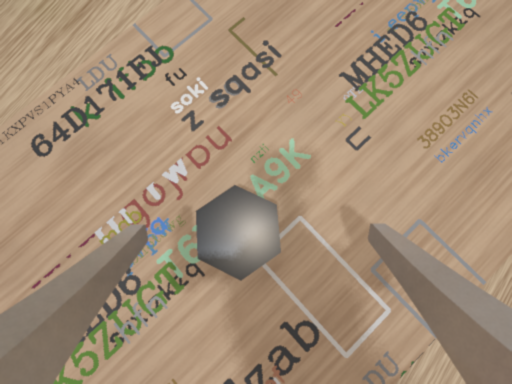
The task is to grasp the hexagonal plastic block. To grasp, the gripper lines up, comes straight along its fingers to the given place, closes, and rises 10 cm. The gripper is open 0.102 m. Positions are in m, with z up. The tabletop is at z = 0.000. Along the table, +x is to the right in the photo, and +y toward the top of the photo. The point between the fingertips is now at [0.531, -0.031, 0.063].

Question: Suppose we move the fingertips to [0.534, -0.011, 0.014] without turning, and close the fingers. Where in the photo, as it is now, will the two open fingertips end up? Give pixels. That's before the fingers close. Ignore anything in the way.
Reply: [184, 200] and [338, 199]

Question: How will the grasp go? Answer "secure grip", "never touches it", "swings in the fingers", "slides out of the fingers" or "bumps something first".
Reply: slides out of the fingers
